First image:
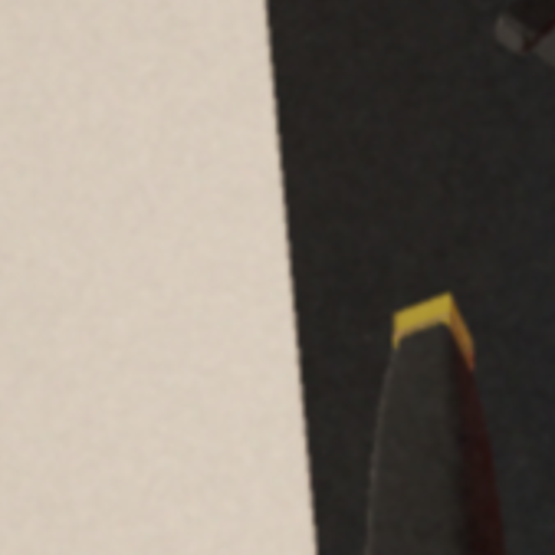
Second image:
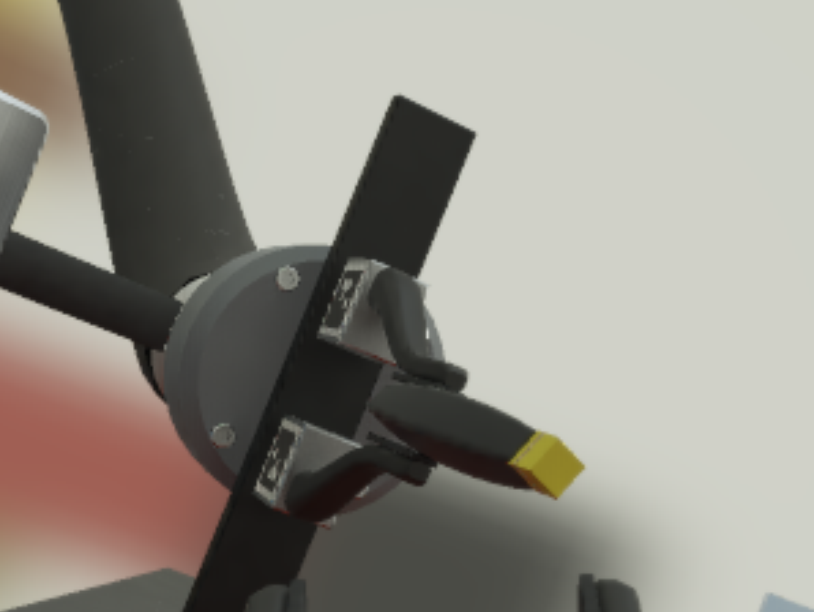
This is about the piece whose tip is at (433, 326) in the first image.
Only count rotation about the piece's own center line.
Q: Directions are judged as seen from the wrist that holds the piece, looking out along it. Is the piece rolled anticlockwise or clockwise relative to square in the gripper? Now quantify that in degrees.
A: 22° anticlockwise
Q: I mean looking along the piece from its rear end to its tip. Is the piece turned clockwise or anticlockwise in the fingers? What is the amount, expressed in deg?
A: 22° anticlockwise
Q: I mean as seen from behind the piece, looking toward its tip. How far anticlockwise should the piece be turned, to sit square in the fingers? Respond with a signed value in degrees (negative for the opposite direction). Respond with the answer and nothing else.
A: -22
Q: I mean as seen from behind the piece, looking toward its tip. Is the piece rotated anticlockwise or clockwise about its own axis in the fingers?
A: Anticlockwise
